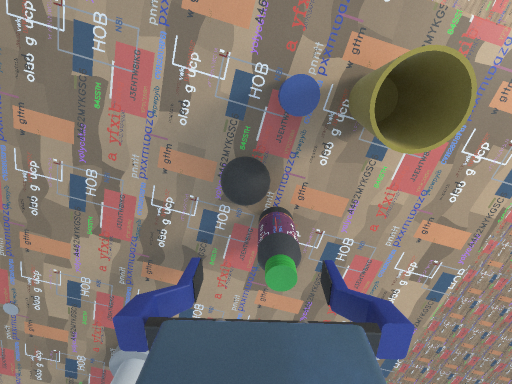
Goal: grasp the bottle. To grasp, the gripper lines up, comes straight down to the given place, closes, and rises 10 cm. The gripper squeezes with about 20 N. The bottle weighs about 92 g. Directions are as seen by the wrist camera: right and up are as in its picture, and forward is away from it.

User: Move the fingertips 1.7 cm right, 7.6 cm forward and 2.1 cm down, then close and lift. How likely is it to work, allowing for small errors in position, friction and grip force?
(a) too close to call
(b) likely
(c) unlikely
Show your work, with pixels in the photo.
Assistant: Open fingertips: (238, 267) and (319, 269)
Their height above the table: 9.2 cm
Way in: clear.
The fingers overlap it by 1.4 cm from their tips.
Width at the pads: 2.7 cm
Once gripped, the pads press on it head-on.
Weight: about 92 g
Center of mass: (277, 242), 0.1 cm horizontally from the middle of where it's gripped
The pads can hold that.
Answer: b

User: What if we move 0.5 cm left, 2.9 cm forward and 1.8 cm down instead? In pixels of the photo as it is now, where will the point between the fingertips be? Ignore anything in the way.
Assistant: (254, 281)

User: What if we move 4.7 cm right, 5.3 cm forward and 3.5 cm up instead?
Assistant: (317, 207)
